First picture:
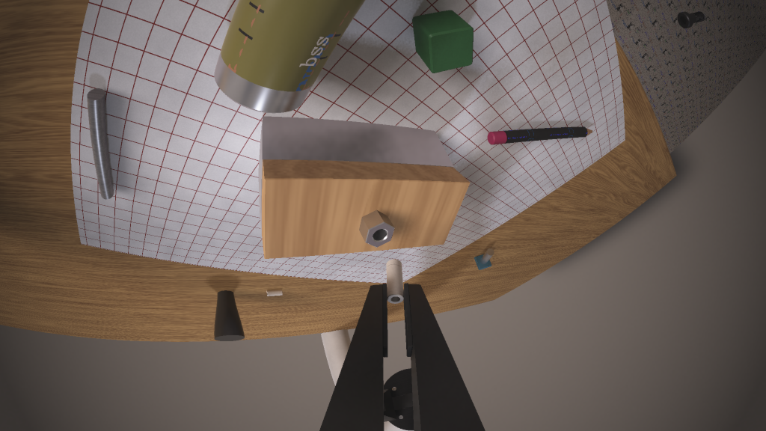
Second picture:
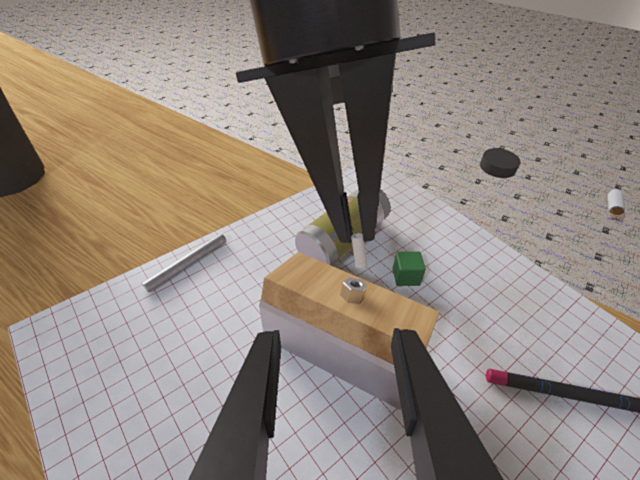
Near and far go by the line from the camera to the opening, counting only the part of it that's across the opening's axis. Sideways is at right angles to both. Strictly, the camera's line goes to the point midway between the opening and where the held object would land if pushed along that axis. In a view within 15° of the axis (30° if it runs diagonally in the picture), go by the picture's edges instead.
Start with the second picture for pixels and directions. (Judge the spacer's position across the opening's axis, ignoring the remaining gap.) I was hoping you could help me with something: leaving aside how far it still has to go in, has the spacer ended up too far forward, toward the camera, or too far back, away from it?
forward
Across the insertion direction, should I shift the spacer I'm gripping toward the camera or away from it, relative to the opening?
I should shift it away from the camera.
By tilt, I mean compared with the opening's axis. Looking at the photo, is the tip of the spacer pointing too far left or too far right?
It's pointing too far right.
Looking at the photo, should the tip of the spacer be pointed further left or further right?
It should be pointed further left.
